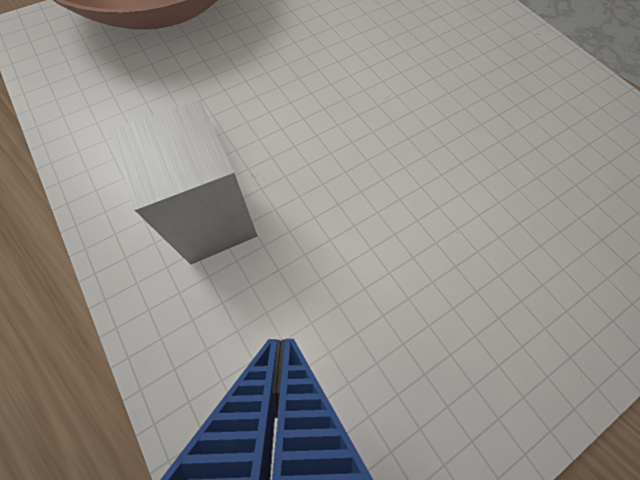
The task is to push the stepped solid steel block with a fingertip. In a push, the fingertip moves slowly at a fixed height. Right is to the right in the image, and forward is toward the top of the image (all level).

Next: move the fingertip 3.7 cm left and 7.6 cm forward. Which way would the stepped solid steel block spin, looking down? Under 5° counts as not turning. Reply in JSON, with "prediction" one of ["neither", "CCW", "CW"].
{"prediction": "CCW"}

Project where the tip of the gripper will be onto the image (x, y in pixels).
(205, 170)

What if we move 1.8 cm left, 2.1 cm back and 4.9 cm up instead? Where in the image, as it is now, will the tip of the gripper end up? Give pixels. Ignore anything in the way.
(162, 445)

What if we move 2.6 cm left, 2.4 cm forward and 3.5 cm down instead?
(235, 304)
